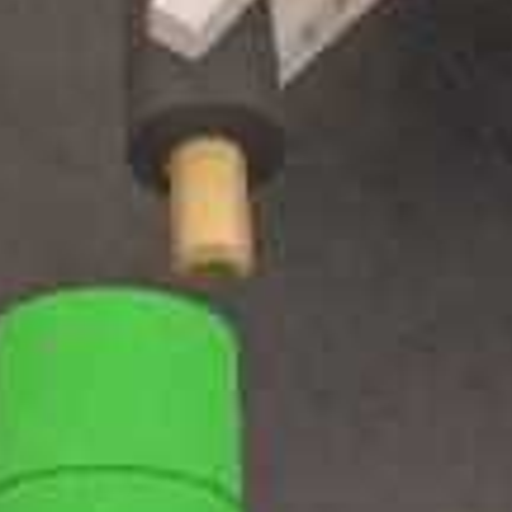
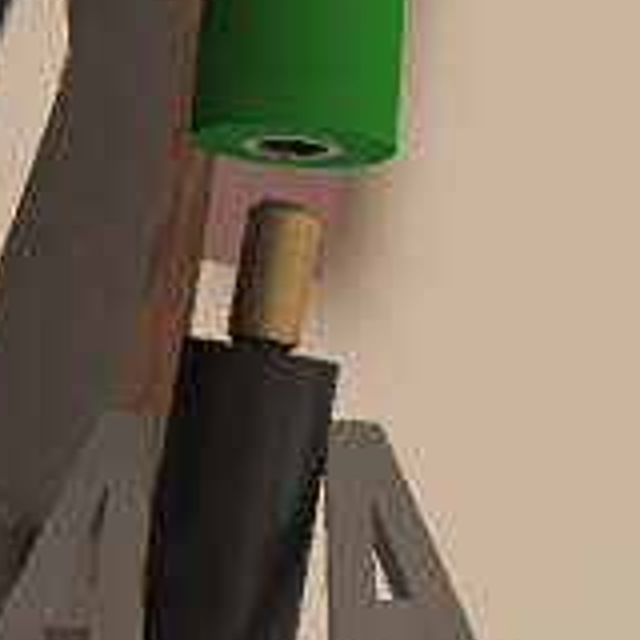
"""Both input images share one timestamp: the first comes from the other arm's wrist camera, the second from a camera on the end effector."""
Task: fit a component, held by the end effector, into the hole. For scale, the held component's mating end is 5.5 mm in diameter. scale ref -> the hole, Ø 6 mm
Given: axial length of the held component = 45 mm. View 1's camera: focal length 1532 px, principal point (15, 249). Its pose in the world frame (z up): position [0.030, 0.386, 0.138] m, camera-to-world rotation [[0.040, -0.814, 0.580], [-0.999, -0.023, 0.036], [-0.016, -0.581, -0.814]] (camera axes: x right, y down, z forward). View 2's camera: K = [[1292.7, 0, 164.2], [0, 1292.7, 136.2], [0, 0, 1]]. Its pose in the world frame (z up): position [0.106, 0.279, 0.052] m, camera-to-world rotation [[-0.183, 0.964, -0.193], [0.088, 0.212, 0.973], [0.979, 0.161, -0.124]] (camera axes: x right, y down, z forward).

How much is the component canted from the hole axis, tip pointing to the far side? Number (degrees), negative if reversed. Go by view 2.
-1

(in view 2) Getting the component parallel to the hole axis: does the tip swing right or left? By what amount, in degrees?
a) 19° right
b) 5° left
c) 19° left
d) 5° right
b

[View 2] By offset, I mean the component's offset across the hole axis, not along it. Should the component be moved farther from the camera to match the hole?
Yes
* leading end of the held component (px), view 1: (214, 275)
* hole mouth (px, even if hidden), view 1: (110, 347)
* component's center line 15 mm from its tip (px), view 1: (203, 112)
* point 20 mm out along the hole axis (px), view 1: (112, 108)
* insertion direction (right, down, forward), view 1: [-0.04, 0.86, -0.50]
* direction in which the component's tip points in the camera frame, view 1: [-0.02, 0.81, -0.58]
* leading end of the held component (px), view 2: (285, 204)
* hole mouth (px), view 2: (292, 146)
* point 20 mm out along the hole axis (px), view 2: (274, 396)
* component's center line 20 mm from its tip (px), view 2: (240, 473)
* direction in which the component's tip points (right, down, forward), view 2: [0.18, -0.97, 0.18]
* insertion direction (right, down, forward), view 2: [0.09, -0.97, 0.20]
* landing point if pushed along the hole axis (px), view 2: (291, 127)
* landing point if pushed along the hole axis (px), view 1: (216, 351)

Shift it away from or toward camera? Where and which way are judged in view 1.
Toward

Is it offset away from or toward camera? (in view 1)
Away
